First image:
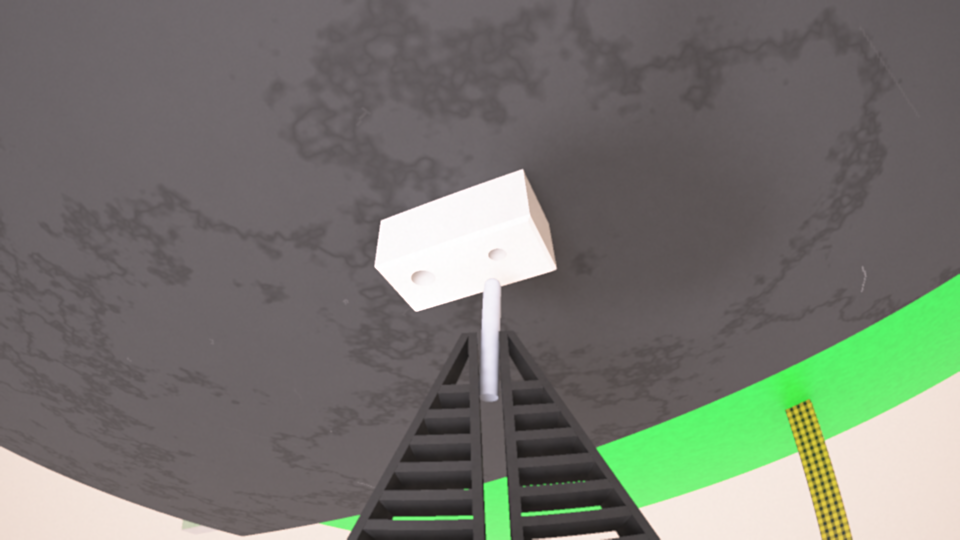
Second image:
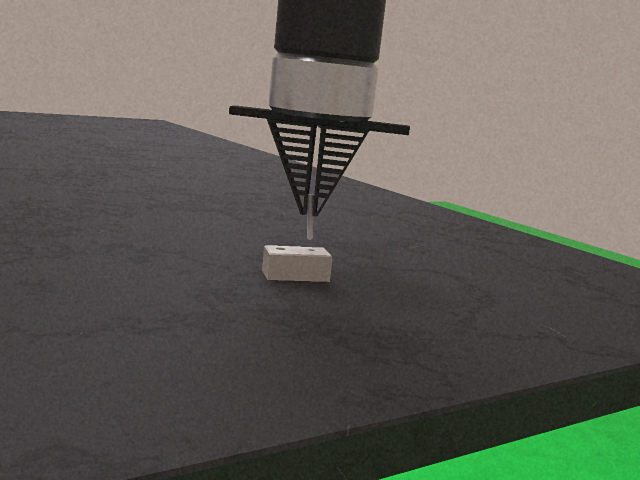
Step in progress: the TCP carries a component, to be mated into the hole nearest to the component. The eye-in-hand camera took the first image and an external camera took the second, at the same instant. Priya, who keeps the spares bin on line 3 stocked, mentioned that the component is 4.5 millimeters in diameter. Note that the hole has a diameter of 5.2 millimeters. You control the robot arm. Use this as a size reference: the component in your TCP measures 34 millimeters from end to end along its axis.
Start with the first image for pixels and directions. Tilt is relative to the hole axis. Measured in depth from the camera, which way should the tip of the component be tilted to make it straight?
Away from the camera
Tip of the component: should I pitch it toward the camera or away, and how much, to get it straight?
Away, 2°
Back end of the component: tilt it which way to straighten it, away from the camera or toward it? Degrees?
Toward the camera, 2°
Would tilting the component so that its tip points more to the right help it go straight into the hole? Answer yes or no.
no
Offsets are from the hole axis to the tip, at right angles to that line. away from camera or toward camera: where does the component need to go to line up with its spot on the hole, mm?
toward camera, 1.0 mm
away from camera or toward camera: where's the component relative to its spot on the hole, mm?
away from camera, 1.0 mm
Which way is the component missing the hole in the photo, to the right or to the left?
It's missing it to the left.
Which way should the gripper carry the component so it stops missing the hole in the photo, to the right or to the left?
It should carry it to the right.
